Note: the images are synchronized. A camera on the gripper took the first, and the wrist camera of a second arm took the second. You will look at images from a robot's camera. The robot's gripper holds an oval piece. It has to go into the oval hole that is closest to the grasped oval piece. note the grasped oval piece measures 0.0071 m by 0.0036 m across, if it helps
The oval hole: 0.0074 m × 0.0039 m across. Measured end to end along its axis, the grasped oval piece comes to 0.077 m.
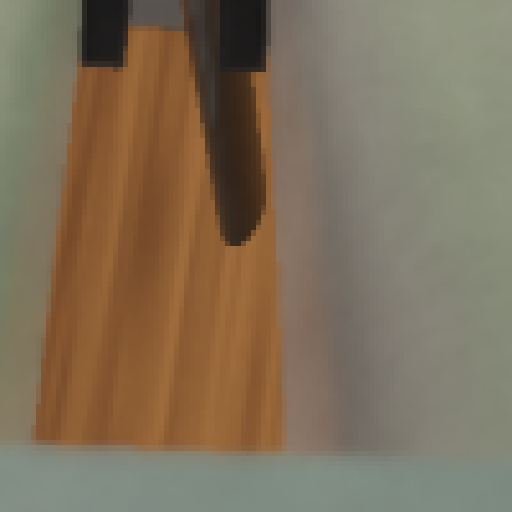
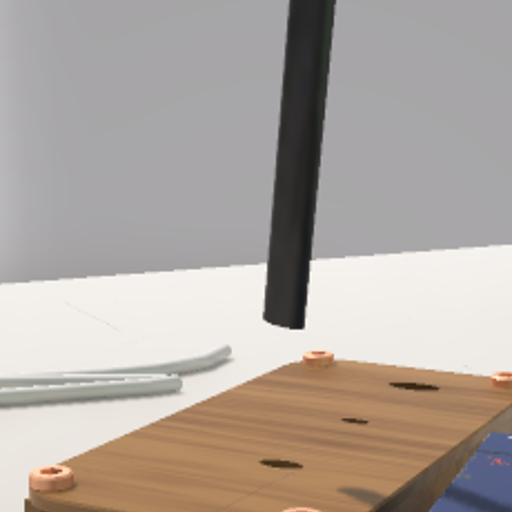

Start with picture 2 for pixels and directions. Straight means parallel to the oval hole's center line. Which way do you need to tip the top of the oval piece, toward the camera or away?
away

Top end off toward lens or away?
toward

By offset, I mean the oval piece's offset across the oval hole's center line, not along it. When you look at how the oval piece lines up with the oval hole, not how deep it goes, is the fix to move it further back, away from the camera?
No

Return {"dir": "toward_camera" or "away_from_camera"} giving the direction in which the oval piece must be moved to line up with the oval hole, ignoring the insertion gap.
{"dir": "toward_camera"}

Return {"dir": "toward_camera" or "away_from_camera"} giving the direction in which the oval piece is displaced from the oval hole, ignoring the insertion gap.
{"dir": "away_from_camera"}

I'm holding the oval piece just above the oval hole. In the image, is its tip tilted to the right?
No

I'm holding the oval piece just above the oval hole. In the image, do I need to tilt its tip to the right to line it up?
Yes
